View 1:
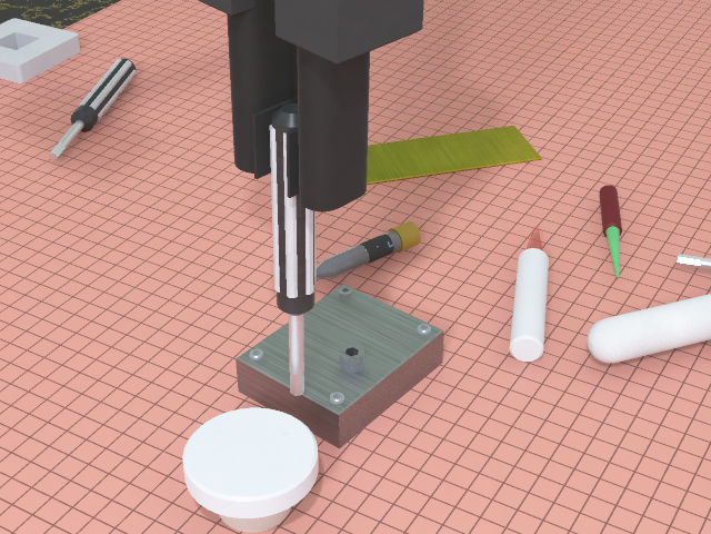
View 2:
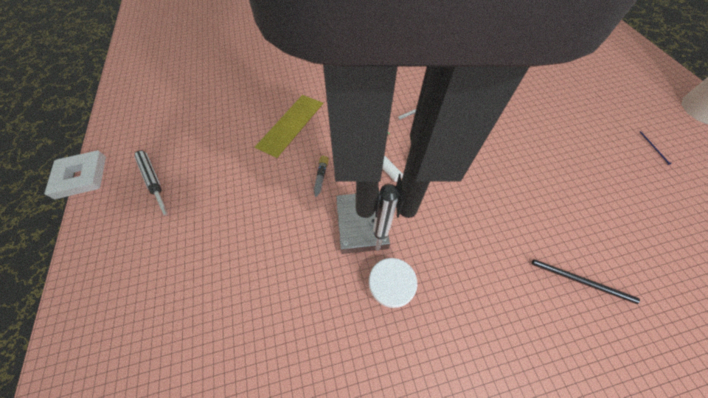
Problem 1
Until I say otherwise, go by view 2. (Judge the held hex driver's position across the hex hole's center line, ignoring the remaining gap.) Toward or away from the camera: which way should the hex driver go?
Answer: Away from the camera

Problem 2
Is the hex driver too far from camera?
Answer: No

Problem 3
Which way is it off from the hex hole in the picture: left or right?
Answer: Right

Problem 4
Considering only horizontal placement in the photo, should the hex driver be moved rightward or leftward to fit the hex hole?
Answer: It should be moved leftward.

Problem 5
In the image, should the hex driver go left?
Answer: Yes

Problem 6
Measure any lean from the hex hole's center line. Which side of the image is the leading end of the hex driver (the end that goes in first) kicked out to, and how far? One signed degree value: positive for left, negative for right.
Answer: 2°

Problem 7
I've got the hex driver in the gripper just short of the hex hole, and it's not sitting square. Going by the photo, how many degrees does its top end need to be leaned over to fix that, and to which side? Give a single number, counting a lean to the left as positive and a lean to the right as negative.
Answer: 2°
